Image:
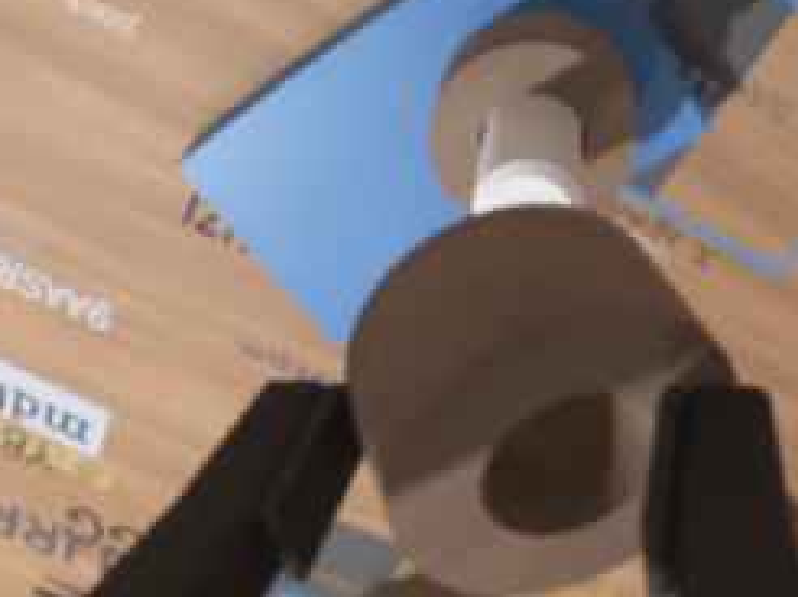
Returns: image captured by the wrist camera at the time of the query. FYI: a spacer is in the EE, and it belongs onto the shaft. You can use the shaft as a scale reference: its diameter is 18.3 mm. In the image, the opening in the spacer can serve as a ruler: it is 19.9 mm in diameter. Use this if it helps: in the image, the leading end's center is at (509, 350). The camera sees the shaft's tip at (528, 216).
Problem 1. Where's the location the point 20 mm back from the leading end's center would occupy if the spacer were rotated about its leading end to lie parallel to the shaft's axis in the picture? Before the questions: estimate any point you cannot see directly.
(505, 466)

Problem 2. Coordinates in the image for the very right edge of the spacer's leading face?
(660, 322)

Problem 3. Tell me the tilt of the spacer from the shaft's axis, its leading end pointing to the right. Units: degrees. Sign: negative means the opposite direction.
-20

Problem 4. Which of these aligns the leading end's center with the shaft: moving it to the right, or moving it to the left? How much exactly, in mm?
Right, 1.8 mm

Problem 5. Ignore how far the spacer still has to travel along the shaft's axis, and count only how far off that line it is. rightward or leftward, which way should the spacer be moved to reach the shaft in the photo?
rightward

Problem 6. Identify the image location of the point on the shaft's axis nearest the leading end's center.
(522, 401)

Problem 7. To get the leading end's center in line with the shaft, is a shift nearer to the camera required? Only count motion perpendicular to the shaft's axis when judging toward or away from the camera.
No

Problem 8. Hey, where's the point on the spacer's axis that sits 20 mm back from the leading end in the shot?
(569, 464)

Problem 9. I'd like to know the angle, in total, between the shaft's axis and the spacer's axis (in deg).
20 deg
